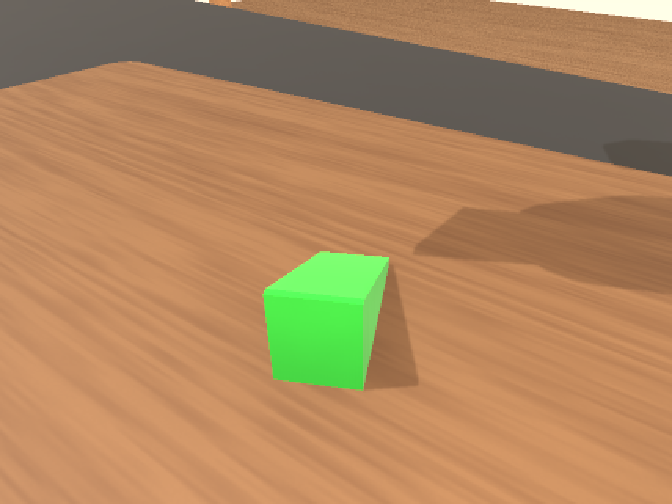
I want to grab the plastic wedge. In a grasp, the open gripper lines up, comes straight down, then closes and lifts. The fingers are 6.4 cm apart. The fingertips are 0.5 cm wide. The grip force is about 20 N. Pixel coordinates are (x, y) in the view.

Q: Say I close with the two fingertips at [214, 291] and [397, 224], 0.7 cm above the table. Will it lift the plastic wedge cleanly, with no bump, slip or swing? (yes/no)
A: no
